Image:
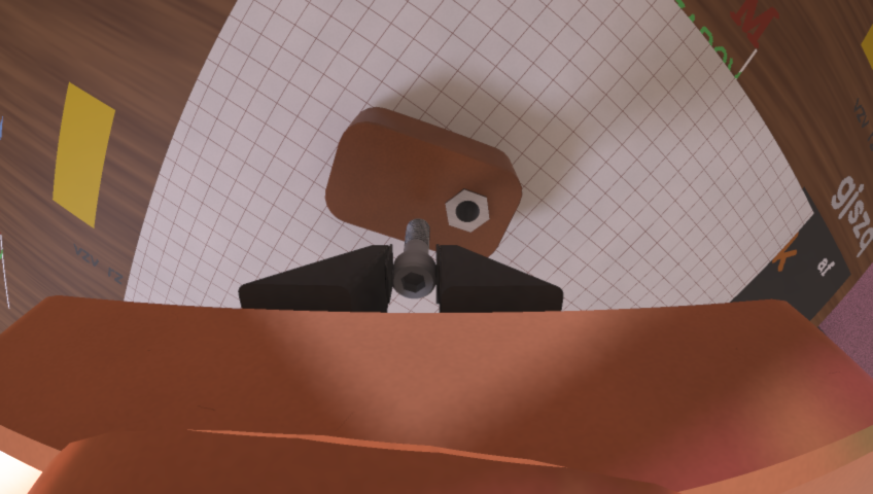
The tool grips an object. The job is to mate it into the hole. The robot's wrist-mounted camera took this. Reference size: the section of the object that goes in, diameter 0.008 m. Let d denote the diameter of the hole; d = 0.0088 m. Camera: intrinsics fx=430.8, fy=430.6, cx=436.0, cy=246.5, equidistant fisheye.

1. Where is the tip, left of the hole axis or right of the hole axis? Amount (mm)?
left, 17 mm

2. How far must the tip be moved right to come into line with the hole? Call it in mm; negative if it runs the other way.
17
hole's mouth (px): (467, 211)
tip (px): (418, 228)
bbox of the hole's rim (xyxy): [455, 200, 479, 222]
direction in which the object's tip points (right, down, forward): [0.01, -0.50, 0.86]
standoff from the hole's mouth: 13 mm
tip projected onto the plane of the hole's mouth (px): (419, 212)
